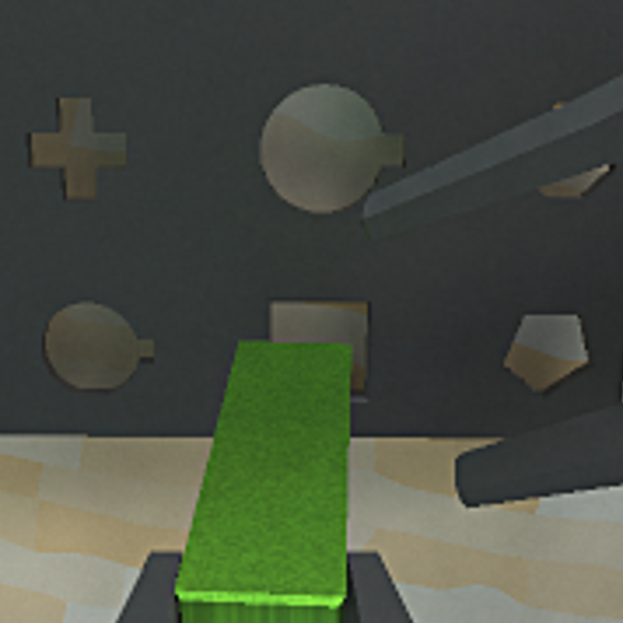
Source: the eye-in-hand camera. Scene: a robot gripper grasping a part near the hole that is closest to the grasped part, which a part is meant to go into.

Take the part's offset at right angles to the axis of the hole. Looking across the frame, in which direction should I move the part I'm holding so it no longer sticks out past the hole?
To the right.
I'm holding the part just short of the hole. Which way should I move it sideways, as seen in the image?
Right.
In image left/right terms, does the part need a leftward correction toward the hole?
No
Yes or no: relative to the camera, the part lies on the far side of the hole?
No
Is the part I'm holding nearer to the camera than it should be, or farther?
It's nearer than it should be.
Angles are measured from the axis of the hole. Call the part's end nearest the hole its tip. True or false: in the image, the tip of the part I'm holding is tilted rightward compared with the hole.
True
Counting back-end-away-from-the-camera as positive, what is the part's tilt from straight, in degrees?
6.1 degrees
